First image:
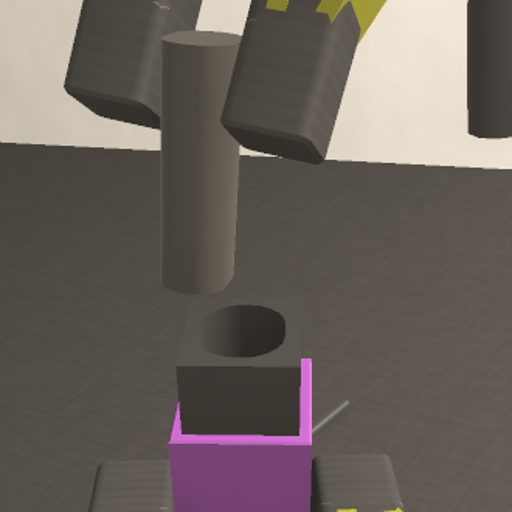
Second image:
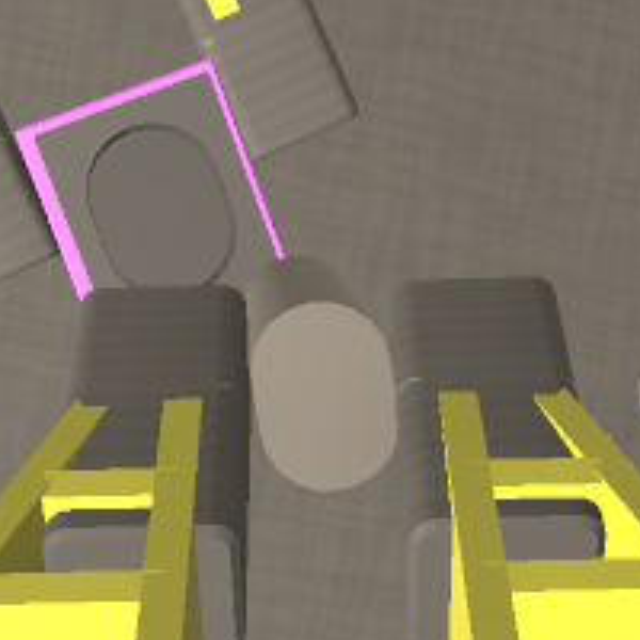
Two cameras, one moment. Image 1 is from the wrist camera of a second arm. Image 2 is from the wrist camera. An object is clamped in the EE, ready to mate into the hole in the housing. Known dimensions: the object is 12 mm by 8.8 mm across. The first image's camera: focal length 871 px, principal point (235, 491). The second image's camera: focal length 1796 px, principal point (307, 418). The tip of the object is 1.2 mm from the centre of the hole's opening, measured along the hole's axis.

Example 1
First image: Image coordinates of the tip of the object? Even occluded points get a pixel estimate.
(197, 277)

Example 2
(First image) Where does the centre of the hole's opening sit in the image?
(242, 330)

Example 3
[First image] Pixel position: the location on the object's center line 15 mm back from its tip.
(200, 160)

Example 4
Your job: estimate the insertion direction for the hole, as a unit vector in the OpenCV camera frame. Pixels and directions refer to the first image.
[0.03, 0.79, 0.62]

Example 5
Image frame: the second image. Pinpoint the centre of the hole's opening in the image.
(162, 211)

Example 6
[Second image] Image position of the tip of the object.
(301, 332)

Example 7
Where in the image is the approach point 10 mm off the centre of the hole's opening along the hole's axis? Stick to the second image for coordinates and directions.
(165, 209)

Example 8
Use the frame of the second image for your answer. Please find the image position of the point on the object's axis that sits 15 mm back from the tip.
(312, 362)

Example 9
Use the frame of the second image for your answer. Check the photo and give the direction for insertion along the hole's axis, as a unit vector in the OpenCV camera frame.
[-0.11, -0.10, 0.99]

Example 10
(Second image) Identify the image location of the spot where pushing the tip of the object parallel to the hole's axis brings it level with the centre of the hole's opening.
(299, 331)

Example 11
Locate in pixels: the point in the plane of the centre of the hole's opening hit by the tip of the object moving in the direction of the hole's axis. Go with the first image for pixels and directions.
(197, 285)

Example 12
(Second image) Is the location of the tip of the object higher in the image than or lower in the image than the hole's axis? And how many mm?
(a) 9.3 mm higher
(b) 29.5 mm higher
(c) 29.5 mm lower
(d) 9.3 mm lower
d

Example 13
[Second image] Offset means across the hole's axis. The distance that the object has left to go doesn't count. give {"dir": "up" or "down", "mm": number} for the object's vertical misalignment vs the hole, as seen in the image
{"dir": "down", "mm": 9.3}

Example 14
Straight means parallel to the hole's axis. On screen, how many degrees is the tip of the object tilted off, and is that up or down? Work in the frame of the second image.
5°, up

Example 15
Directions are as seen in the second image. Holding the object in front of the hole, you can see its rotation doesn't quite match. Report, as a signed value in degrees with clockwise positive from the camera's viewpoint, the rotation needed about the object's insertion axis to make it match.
-11 degrees

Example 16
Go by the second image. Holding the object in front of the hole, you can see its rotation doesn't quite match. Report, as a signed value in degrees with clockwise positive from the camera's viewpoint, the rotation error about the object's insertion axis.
+11 degrees

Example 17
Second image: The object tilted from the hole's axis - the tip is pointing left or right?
Right

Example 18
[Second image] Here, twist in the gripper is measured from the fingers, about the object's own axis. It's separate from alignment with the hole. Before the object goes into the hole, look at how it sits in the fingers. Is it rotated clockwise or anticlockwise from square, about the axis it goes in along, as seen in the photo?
It's rotated anticlockwise from square.

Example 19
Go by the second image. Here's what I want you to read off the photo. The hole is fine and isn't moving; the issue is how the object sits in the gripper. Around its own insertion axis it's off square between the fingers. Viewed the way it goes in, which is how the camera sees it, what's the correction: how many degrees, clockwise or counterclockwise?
8 degrees clockwise

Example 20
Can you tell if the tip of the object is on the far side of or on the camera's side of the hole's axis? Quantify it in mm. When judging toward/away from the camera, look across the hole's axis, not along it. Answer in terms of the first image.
13.1 mm to the far side

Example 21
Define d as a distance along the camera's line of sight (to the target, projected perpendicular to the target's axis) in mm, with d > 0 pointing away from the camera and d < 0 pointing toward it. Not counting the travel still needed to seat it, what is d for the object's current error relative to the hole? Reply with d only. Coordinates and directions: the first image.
13.1
